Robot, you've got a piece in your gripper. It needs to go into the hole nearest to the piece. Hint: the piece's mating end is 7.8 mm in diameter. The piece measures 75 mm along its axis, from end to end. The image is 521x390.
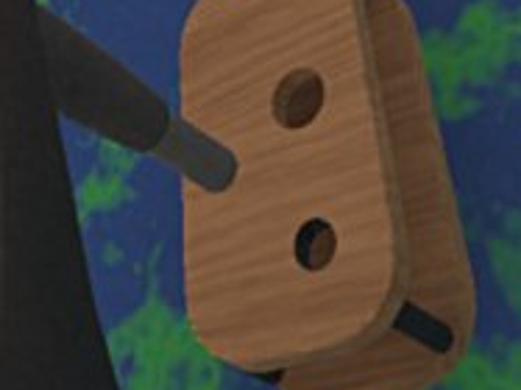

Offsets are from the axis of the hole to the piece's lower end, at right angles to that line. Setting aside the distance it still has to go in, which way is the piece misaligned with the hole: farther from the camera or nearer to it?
Farther

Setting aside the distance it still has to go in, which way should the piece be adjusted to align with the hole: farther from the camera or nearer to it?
Nearer

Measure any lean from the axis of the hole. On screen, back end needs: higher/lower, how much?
Lower, 2°

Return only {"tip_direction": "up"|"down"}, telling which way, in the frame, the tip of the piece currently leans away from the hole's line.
{"tip_direction": "down"}

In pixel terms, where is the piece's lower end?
[220, 171]

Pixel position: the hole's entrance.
[314, 244]

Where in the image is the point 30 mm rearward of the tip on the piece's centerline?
[88, 85]

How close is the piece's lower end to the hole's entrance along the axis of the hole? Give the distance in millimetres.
23 mm

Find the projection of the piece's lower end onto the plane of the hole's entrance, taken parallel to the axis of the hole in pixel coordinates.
[311, 225]
